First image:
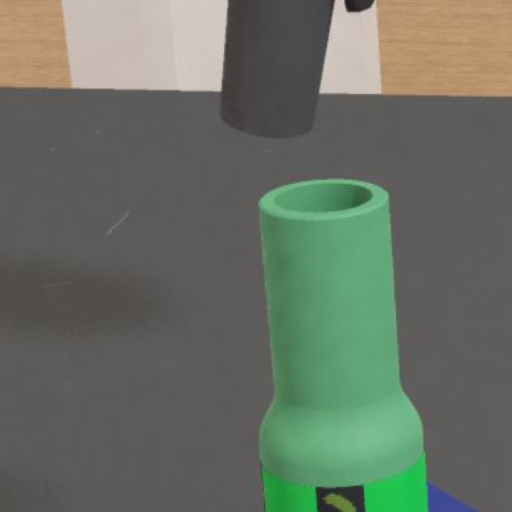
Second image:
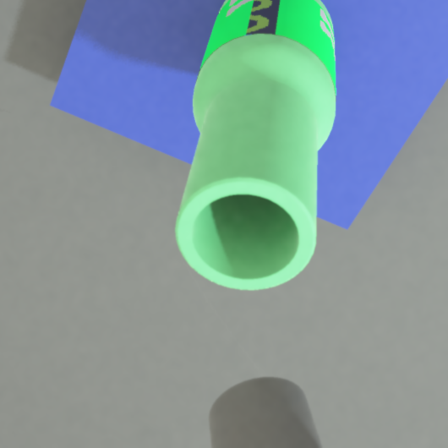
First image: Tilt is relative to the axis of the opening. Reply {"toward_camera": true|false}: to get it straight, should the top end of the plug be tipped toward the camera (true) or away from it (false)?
{"toward_camera": false}
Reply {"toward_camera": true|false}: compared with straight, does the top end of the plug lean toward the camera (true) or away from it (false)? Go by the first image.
{"toward_camera": true}
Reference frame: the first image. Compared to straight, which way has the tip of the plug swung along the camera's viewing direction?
Away from the camera
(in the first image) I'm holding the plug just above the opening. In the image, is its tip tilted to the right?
No
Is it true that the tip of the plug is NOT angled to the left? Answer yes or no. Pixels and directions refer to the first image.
no
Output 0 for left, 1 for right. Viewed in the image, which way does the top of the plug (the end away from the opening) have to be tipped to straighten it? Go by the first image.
0
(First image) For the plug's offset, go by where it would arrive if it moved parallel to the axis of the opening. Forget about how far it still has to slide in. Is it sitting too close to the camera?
Yes
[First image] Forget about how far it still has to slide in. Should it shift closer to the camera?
No
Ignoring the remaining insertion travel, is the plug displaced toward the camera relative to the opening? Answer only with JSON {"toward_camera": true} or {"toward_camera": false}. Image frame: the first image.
{"toward_camera": true}
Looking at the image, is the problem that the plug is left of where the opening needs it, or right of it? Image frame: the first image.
It's left of it.
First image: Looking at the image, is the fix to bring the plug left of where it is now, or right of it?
The fix is to bring it right.
